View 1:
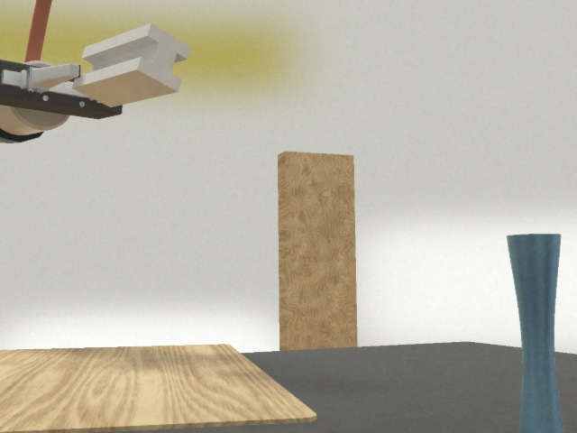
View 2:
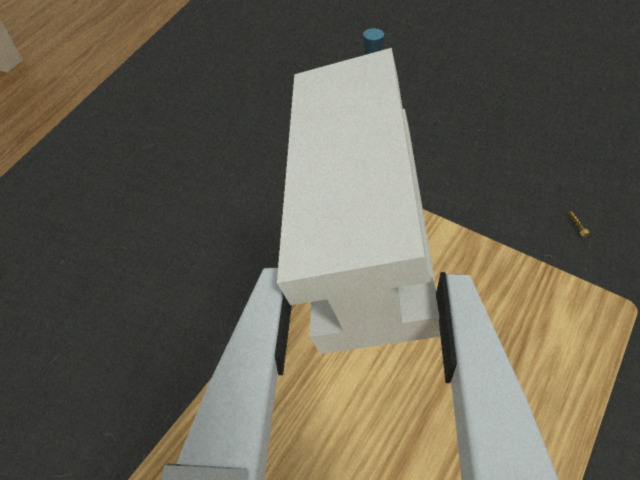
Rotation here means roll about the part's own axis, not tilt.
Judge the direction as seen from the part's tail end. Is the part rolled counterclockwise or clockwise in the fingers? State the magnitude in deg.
Counterclockwise, 15 deg
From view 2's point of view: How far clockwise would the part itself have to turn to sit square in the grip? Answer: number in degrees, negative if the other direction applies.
15
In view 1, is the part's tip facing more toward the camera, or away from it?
Toward
